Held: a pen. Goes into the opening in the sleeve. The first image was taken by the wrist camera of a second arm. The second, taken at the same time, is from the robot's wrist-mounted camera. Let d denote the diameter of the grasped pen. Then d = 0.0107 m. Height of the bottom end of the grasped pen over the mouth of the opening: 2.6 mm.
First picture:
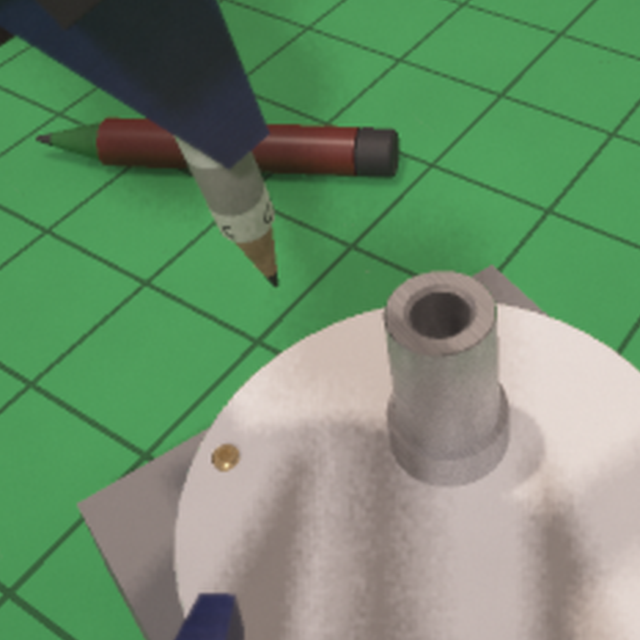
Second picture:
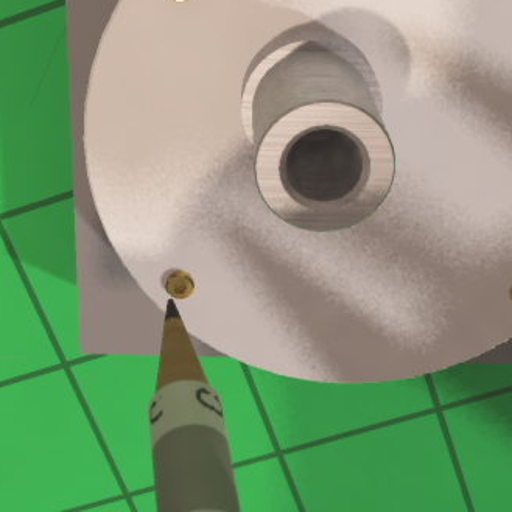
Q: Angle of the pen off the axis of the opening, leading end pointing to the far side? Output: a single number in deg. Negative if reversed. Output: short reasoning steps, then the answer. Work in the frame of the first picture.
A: Leading end at (276, 285)
30 mm back along its center line: (239, 201)
If it were straight, that would be at (252, 173)
The difference has a component of 22.6 px to the near side
At about 3.55 px/mm, that's 22.6 / 3.55 = 6.4 mm
Its tail end leans asin(6.4 / 30) = 12° that way, so its leading end points to the far side
Answer: 12
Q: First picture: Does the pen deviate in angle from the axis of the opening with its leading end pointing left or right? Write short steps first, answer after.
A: Leading end at (276, 285)
30 mm back along its center line: (239, 201)
If it were straight, that would be at (252, 173)
The difference has a component of 14.8 px left
At about 5.52 px/mm, that's 14.8 / 5.52 = 2.7 mm
Its tail end leans asin(2.7 / 30) = 5° that way, so its leading end points right
Answer: Right
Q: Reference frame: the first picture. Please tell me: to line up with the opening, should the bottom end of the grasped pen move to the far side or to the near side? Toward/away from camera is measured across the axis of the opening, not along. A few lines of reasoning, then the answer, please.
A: The first picture: leading end at (276, 285), opening at (440, 311)
The second picture: leading end at (170, 301), opening at (324, 168)
Let g be the gap along the axis, d the offset away from the first picture's camera, and s the offset to the right in the first picture
s ≈ -31.8 mm
In the first picture it looks 7.7 mm out along the axis: 0.67 g + 0.74 d + 0.08 s = 7.7
In the second picture it looks 16.2 mm out along the axis: 0.37 g - 0.61 d - 0.7 s = 16.2
Solving: g = 2.6 mm, d = 11.5 mm
Answer: Near side
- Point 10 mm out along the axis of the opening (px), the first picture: (437, 276)
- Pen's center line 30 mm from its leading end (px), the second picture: (188, 435)
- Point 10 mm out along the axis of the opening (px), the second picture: (329, 192)
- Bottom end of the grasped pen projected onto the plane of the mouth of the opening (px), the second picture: (171, 293)
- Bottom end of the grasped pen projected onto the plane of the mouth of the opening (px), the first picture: (277, 294)
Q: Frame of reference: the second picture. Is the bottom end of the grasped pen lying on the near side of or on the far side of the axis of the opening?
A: Far side
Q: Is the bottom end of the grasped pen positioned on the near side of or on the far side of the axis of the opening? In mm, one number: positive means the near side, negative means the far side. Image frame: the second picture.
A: -22.5
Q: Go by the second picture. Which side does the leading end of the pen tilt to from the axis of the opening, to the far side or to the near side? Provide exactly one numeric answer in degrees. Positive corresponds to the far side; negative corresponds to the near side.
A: -10
